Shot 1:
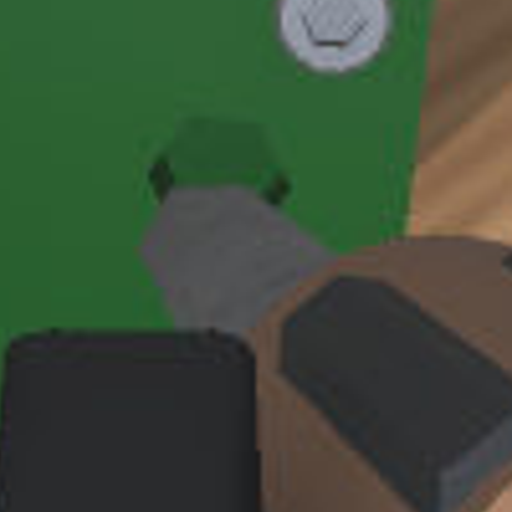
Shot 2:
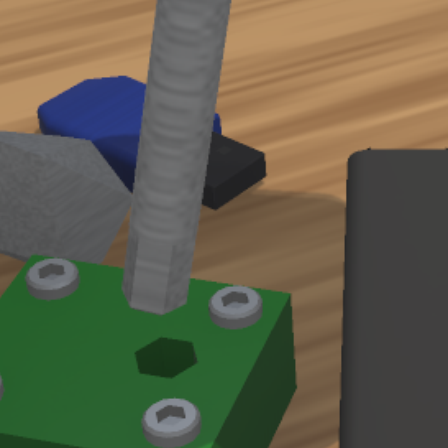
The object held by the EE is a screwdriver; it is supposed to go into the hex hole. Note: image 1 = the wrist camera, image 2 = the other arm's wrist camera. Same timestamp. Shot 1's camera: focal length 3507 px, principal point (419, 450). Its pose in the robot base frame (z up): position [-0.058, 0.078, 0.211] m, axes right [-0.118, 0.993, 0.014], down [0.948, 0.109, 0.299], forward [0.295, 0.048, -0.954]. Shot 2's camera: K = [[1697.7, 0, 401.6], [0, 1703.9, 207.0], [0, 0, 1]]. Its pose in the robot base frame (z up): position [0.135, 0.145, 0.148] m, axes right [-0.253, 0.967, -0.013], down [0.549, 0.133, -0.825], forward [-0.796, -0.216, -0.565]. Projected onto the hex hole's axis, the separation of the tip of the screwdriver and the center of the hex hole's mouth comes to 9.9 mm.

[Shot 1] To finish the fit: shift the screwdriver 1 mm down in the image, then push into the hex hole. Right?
No. That move goes the wrong way. Swing the screwdriver's tail end 11° left and 6° down in the image, pivoting on its leading end. Turn it 7° clockwise, as seen from its tail end. Move the screwdriver 1 mm up in the image. Then slide it straight in.
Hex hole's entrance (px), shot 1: (219, 181)
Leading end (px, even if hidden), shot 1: (207, 247)
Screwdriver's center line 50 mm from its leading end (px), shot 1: (379, 410)
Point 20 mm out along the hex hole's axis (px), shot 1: (203, 269)
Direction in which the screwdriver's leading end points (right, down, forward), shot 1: [-0.20, -0.19, 0.96]
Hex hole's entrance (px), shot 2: (166, 357)
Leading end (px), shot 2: (153, 299)
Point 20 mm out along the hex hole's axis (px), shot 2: (150, 222)
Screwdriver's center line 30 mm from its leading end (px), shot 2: (184, 72)
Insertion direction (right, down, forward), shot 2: [0.01, 0.82, 0.57]
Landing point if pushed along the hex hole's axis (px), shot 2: (161, 364)
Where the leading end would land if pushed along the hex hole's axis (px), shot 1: (215, 205)

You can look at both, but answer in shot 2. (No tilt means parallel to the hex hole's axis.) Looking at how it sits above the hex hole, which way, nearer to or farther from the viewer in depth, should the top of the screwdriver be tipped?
Toward the viewer
